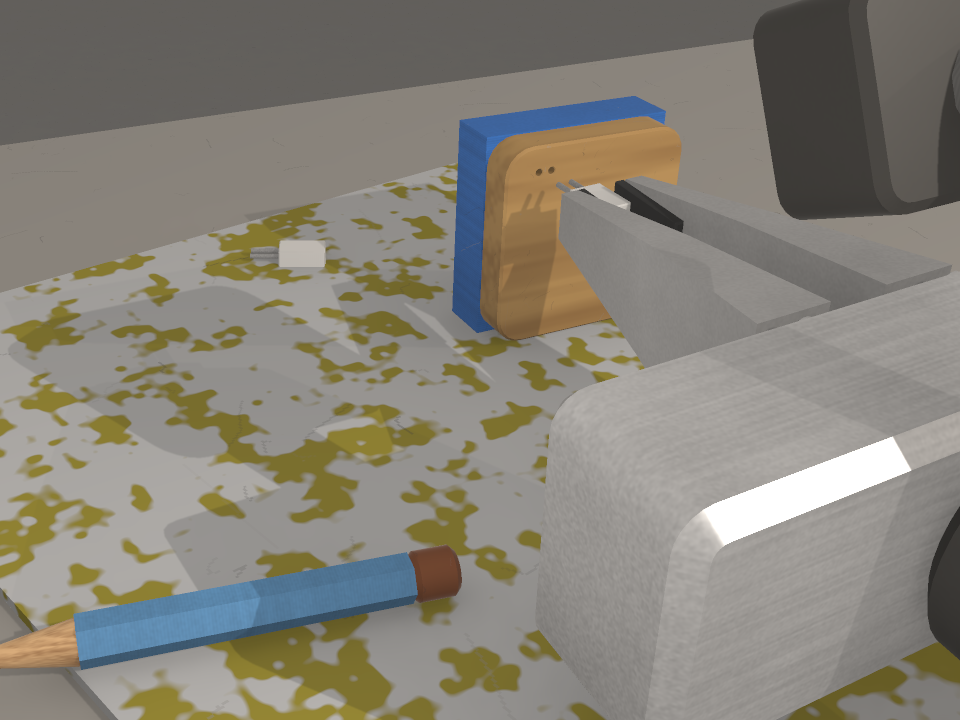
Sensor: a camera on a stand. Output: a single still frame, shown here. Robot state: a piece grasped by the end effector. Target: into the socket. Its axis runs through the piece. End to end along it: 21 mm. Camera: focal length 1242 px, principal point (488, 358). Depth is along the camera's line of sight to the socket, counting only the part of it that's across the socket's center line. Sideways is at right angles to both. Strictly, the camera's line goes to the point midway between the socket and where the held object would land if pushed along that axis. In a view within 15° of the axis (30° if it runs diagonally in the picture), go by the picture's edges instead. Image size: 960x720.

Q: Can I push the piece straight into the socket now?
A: Not yet. Turn the piece 3° clockwise, as seen from its back end. Then push it straight in.
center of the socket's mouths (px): (545, 171)
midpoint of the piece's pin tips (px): (564, 183)
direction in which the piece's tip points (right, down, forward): [-0.50, -0.45, 0.74]
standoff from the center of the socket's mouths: 8.3 mm
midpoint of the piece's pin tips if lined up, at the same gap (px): (564, 183)
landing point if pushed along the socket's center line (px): (546, 171)
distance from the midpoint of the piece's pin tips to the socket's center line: 0.1 mm
